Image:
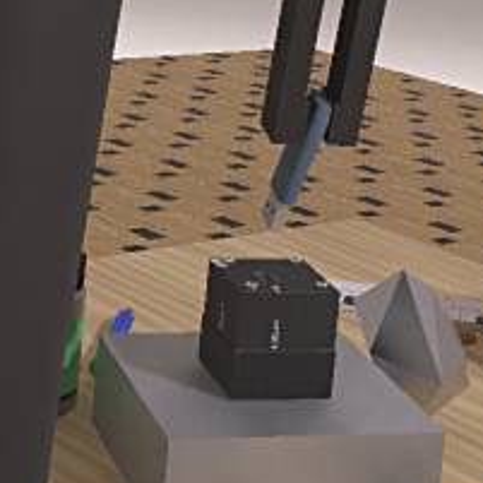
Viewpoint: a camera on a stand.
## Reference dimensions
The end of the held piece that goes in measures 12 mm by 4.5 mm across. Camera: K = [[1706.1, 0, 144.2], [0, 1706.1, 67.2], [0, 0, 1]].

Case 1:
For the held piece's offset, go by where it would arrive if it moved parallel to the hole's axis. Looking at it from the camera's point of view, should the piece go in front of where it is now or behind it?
behind
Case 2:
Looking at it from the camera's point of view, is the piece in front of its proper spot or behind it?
front
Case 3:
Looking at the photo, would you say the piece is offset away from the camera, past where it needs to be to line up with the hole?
No
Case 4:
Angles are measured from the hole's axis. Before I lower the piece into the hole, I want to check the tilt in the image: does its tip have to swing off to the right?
Yes
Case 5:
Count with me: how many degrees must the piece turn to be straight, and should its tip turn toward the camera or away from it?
9 degrees, toward the camera.
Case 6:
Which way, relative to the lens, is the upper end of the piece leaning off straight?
Toward the lens
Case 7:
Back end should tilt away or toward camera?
away
